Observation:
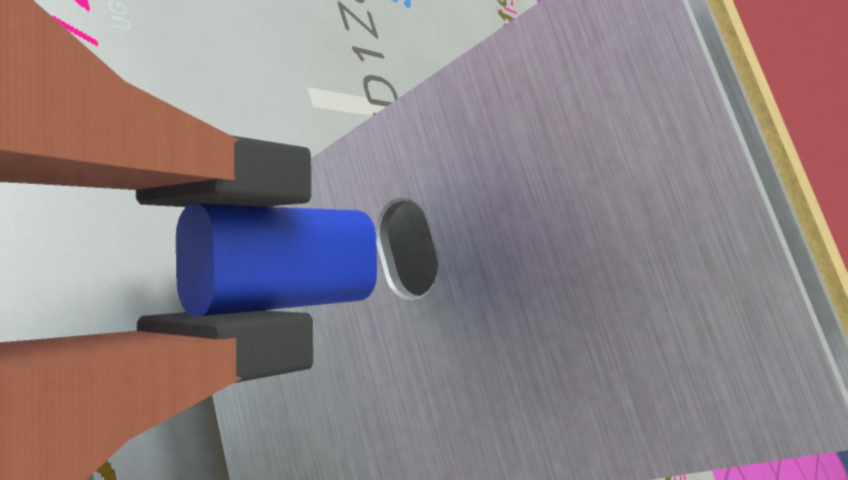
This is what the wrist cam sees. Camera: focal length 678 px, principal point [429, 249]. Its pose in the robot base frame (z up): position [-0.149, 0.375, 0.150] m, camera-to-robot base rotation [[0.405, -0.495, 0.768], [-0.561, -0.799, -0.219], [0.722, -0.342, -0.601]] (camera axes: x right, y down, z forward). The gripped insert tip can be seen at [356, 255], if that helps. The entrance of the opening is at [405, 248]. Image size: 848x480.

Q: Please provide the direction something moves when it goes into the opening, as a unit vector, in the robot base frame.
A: [0.86, -0.52, 0.00]

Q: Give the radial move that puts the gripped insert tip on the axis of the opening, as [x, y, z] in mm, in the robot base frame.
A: [0.1, 0.1, 2.5]

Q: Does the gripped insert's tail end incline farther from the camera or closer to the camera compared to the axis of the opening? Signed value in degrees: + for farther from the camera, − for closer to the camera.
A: 0.7

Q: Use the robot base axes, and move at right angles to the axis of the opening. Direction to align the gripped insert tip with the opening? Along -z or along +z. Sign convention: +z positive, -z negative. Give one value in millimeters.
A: 2.5

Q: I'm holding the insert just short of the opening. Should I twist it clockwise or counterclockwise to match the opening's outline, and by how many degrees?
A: Counterclockwise, 19.0 degrees.

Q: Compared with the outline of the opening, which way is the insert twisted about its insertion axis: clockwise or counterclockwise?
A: It's twisted clockwise.
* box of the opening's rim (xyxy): [377, 200, 435, 296]
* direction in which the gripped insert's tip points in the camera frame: [0.65, -0.01, 0.76]
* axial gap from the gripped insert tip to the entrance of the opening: 9.2 mm
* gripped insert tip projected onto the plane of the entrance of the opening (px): [395, 254]
